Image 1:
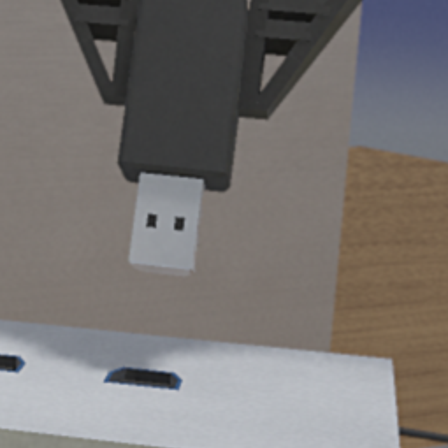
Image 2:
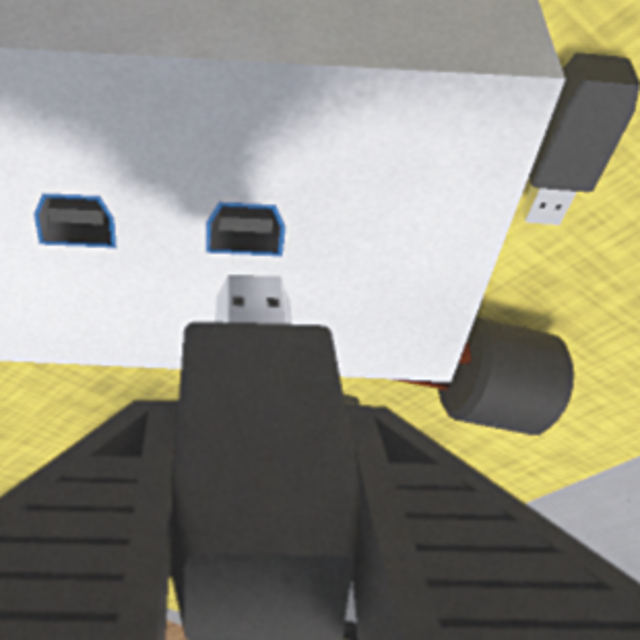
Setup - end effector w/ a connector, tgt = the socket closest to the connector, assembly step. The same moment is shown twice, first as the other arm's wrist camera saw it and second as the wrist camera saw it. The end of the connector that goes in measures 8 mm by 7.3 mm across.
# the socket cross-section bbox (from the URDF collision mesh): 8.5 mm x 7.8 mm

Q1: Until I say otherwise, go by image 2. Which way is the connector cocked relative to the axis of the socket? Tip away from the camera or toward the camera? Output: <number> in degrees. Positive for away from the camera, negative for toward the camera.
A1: 19
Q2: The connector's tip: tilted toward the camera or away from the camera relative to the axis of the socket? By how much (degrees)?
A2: away, 19°
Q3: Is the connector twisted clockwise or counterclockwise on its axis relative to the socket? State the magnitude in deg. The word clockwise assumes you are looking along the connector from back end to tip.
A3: 0°
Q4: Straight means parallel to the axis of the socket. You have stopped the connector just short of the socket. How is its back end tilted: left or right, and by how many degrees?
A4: Right, 2°
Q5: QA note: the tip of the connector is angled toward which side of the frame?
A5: Left
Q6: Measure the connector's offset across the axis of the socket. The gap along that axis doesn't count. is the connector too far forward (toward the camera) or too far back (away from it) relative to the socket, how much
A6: too far forward, 2.9 mm
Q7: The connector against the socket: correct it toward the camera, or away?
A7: away
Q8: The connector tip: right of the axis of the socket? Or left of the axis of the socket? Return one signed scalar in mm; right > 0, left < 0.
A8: 1.0
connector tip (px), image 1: (161, 270)
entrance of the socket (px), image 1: (144, 377)
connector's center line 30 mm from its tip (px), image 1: (191, 46)
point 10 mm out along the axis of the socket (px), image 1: (150, 302)
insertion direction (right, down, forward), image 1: [-0.04, 0.98, 0.18]
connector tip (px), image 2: (252, 303)
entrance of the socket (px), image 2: (245, 229)
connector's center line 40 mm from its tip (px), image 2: (266, 600)
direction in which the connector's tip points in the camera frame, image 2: [-0.02, -0.50, 0.87]
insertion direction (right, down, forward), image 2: [0.02, -0.75, 0.66]
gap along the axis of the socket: 13.8 mm
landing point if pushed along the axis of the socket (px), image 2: (254, 213)
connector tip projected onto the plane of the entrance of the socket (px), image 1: (154, 373)
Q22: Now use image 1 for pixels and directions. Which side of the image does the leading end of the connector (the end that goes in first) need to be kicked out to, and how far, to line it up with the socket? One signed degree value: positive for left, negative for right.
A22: -3°
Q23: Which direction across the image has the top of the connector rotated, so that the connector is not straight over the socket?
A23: Right
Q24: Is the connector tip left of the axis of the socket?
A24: no
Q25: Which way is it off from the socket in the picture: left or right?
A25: Right
